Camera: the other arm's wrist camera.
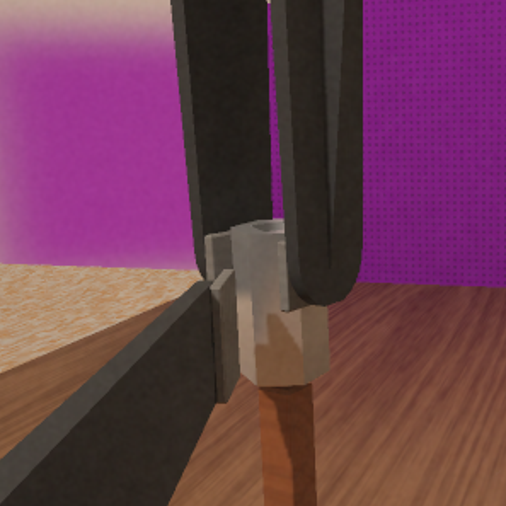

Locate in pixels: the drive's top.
(285, 383)
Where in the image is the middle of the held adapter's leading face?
(285, 372)
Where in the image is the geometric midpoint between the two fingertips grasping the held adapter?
(281, 296)
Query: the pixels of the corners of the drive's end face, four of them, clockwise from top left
(261, 385), (283, 375), (308, 380), (287, 390)
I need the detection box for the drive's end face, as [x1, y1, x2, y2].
[261, 375, 308, 390]
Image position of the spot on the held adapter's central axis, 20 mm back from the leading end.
(280, 290)
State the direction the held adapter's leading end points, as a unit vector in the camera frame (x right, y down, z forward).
[0.03, 0.97, 0.23]
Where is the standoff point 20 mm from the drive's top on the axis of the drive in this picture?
(281, 301)
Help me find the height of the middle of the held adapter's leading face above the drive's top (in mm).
2.7
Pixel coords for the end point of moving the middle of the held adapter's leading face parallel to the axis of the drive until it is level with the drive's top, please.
(285, 383)
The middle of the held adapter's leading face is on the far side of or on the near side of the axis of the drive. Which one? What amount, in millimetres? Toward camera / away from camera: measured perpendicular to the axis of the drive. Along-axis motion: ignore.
0.1 mm to the near side
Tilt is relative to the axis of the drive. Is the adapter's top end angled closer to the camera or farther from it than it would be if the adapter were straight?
It's angled closer to the camera.
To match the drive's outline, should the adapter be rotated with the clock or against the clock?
against
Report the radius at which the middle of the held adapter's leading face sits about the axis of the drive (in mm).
0.1
